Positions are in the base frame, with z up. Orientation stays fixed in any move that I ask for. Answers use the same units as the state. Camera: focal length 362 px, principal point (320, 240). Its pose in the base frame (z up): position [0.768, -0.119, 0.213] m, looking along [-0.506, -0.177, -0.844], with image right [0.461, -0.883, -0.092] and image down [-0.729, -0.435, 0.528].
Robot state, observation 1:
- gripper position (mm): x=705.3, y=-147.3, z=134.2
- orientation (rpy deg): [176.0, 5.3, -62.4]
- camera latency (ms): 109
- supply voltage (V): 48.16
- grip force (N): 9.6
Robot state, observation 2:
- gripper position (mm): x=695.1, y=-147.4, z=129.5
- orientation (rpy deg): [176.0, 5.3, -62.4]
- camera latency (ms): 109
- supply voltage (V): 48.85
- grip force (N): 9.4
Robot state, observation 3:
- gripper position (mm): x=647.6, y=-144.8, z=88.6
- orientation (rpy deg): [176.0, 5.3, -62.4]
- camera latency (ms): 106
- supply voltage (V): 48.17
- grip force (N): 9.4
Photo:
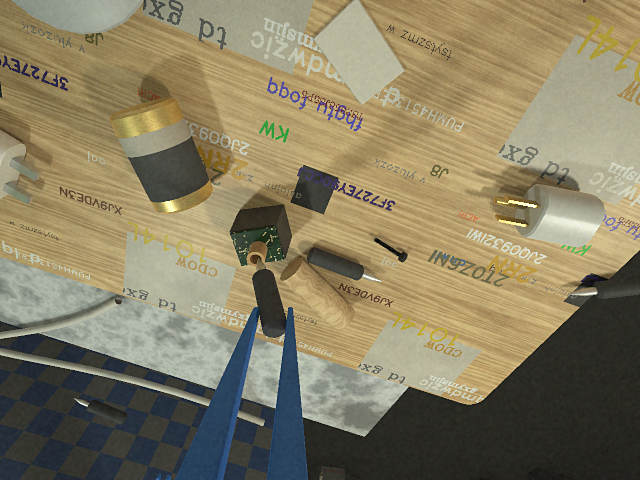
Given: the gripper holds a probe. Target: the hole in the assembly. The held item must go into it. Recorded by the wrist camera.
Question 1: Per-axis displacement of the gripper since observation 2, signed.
x=-47.5, y=2.6, z=-40.9

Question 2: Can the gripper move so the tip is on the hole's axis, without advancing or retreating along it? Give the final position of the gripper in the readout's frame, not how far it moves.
x=642.3, y=-144.3, z=88.9

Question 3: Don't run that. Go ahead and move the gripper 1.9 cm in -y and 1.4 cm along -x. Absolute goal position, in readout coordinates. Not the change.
x=633.6, y=-163.8, z=88.6
